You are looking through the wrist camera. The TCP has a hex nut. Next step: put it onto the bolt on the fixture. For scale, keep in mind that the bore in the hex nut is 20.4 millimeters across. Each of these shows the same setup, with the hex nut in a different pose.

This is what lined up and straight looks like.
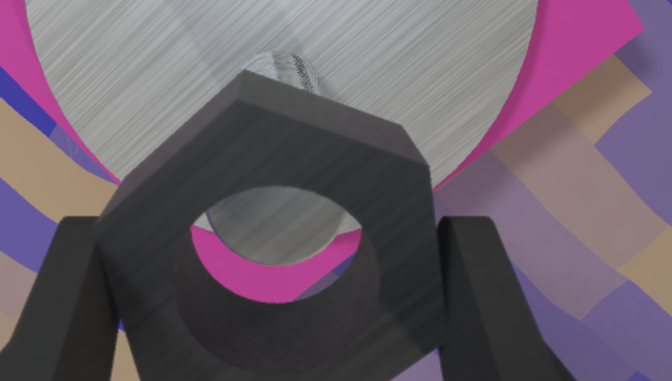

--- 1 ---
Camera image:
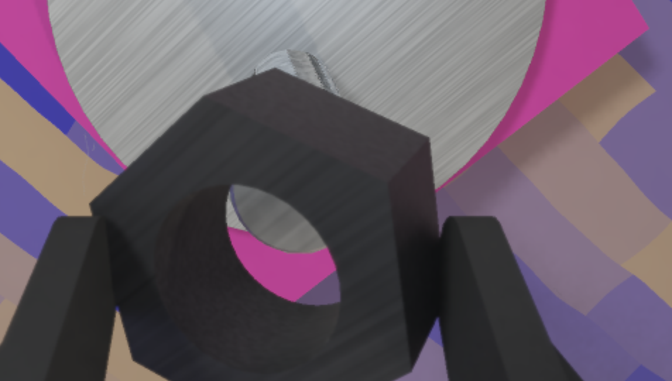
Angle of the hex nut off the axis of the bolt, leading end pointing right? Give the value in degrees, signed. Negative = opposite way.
23
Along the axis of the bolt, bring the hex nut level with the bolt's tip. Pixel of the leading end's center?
(300, 189)
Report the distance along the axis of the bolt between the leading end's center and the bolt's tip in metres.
0.015 m

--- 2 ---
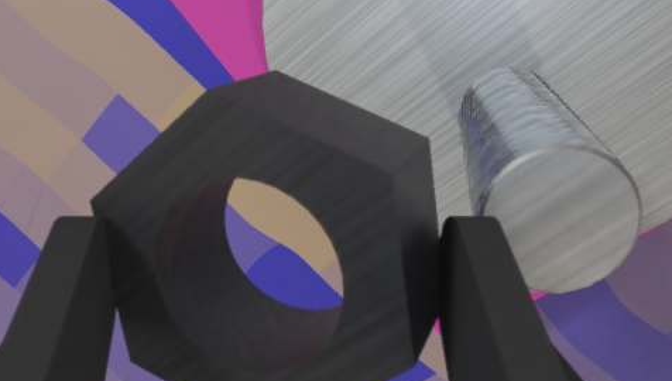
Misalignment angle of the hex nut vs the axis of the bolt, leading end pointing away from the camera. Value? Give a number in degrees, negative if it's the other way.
2
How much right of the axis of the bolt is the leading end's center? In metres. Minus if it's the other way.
-0.030
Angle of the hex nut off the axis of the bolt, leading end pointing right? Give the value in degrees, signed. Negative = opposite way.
11
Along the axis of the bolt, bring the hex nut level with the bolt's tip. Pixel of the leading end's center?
(313, 206)
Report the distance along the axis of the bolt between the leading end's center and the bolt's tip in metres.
0.009 m
